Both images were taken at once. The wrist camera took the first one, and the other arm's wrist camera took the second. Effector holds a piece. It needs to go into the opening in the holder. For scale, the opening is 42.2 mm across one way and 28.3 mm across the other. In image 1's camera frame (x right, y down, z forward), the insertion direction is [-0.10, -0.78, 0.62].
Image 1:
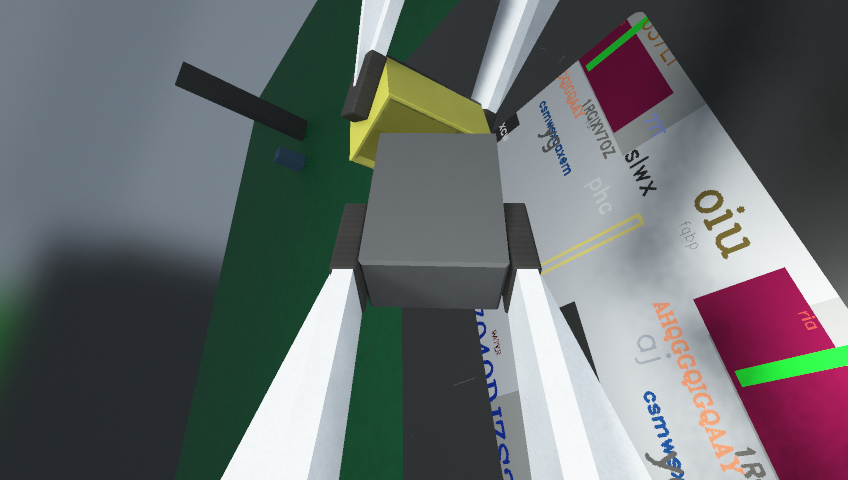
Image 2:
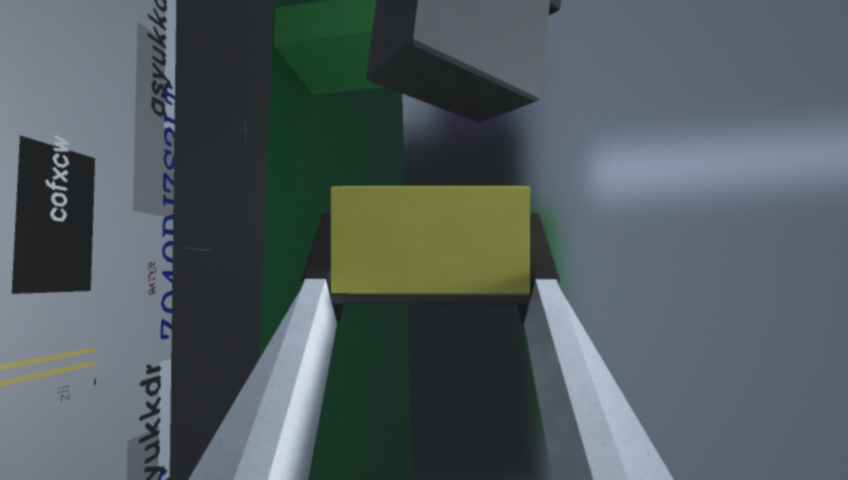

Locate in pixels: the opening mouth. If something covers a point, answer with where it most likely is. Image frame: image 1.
(421, 152)
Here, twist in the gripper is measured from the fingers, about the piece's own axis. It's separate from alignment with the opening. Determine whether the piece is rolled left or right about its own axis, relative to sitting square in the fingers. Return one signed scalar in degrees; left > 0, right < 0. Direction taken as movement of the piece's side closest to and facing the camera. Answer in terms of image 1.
0
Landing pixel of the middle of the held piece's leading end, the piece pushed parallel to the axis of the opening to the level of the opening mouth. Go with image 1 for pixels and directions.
(430, 118)
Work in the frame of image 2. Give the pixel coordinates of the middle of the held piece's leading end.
(452, 91)
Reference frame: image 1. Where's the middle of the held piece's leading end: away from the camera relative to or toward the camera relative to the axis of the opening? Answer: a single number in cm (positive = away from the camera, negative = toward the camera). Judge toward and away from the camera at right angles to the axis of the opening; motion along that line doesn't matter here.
-1.52
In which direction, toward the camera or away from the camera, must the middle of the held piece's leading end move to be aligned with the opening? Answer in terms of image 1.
away
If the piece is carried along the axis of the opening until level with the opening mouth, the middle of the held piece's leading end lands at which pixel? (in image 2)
(452, 186)
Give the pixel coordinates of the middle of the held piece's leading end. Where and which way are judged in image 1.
(437, 159)
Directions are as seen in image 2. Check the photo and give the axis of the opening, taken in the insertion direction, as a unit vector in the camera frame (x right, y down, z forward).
[0.00, 1.00, 0.00]
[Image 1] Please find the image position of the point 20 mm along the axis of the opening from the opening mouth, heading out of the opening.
(427, 186)
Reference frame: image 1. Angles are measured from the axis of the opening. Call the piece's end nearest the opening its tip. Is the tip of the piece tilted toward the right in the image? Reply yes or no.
yes
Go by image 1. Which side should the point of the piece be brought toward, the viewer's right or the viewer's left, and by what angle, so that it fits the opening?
The viewer's left, 8°
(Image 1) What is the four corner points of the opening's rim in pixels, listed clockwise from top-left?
(392, 103), (483, 145), (445, 190), (359, 158)
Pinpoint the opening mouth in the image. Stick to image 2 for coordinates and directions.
(430, 193)
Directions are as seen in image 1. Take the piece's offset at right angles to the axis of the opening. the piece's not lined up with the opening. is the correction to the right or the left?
to the left
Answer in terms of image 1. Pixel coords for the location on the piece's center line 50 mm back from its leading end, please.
(433, 285)
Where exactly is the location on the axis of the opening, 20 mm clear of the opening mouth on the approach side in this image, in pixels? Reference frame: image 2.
(430, 123)
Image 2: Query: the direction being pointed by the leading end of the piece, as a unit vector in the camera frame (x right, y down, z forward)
[-0.12, 0.99, -0.08]
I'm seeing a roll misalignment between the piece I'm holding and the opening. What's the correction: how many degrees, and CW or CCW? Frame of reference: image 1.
33° CW
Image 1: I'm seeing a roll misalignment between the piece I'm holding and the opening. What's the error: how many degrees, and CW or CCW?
33° CCW
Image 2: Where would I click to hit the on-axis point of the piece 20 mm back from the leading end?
(461, 14)
